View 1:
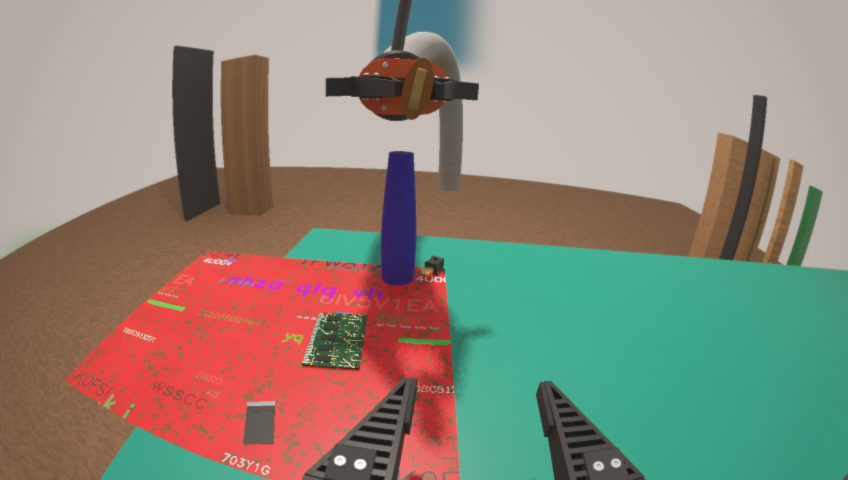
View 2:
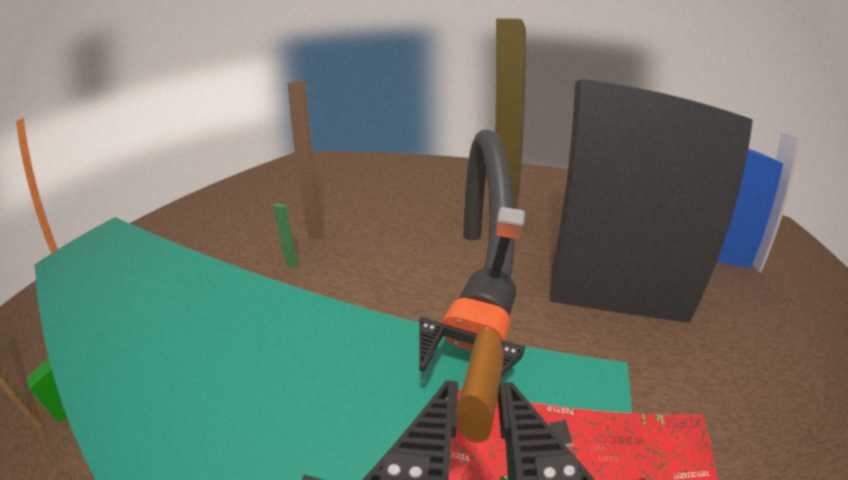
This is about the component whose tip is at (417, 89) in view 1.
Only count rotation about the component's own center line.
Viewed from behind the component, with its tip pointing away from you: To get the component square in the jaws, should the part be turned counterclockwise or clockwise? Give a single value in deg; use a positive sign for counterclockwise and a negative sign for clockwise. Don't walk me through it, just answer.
-10
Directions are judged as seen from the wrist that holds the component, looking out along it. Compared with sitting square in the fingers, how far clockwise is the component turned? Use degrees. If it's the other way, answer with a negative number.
-10
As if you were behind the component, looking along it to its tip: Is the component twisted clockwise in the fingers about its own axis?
no
